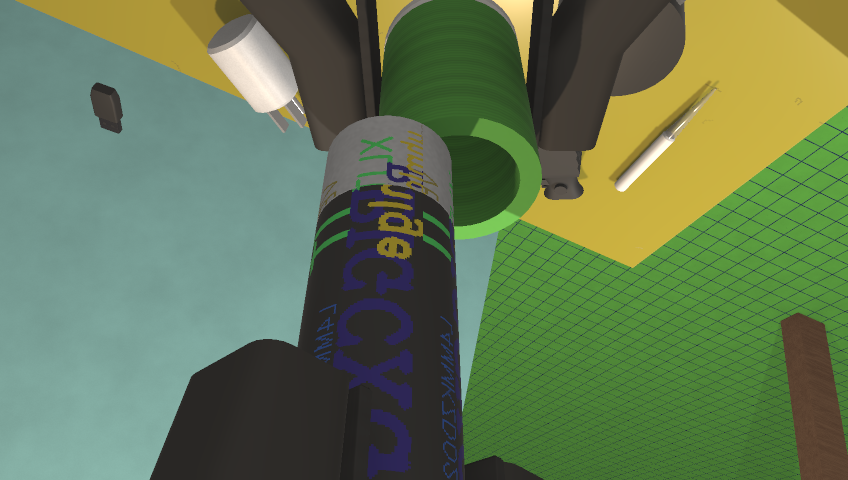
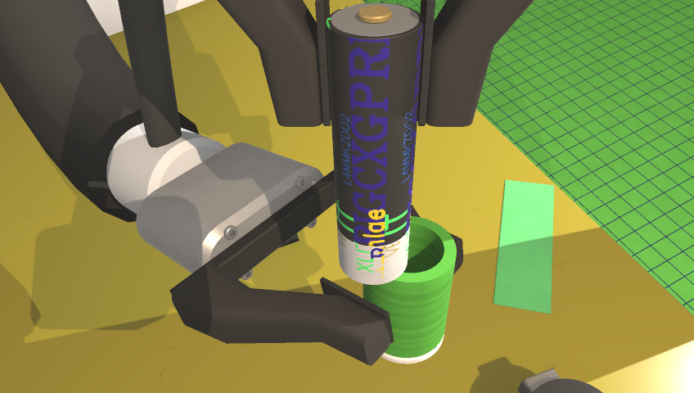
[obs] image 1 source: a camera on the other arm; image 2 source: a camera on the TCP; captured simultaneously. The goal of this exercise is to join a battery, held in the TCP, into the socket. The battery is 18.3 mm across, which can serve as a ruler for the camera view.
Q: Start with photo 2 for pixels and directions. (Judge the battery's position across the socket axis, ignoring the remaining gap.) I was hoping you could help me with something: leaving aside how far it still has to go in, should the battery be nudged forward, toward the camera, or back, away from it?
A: back

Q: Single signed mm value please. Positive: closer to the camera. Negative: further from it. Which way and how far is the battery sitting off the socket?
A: 6

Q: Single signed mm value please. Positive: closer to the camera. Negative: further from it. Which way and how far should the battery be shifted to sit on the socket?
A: -6

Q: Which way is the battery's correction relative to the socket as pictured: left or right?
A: Right

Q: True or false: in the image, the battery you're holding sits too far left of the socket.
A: True

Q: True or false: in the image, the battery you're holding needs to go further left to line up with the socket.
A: False
